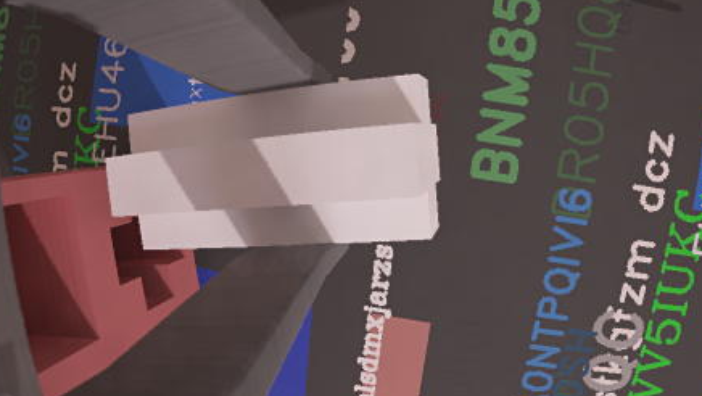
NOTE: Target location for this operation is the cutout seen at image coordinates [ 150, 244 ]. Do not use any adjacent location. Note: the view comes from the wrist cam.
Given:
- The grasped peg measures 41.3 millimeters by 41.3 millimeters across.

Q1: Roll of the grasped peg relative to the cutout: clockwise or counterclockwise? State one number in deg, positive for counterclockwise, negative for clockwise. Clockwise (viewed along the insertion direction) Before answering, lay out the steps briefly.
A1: Across its tip, its midline runs from [144, 114] to [159, 244]
Matched to the cutout, that would run from [144, 114] to [158, 244]
So it's rolled about 1° counterclockwise
Answer: 1
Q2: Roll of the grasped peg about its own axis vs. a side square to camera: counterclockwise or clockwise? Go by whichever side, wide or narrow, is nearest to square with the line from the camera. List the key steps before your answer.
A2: Across its tip, its midline runs from [144, 114] to [159, 244]
Square to the camera, that would run from [145, 114] to [157, 244]
So it's rolled about 3° counterclockwise
Answer: counterclockwise
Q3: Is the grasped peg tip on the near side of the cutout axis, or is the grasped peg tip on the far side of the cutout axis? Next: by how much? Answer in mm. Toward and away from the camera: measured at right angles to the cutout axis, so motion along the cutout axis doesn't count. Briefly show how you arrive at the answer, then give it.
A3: Tip at [150, 179], cutout at [150, 244]
Gap along the axis ≈ 12.2 mm
Pushed straight in, it lands at [121, 183]
Its miss has a component of 24.0 px to the near side
Scale that way ≈ 1.69 px/mm
Offset = 24.0 / 1.69 = 14.2 mm
Answer: near side, 14.2 mm
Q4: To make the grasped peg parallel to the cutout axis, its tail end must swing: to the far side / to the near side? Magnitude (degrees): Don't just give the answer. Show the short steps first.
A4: Tip at [150, 179]
50 mm back along its center line: [292, 166]
If it were straight, that would be at [295, 162]
The difference has a component of 3.0 px to the near side
At about 1.18 px/mm, that's 3.0 / 1.18 = 2.5 mm
Its tail end leans asin(2.5 / 50) = 3° that way, so its tip points to the far side
Answer: far side, 3°
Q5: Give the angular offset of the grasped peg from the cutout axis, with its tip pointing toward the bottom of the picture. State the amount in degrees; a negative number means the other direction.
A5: -1
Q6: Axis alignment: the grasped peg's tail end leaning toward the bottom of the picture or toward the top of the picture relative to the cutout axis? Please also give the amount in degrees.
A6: down, 1°
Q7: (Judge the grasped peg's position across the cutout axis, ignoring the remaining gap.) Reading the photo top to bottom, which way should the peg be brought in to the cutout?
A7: Toward the bottom
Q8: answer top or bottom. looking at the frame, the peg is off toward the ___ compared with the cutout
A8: top
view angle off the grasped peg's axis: 52°
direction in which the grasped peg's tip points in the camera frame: [-0.99, 0.06, 0.16]
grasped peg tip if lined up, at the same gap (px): [179, 242]
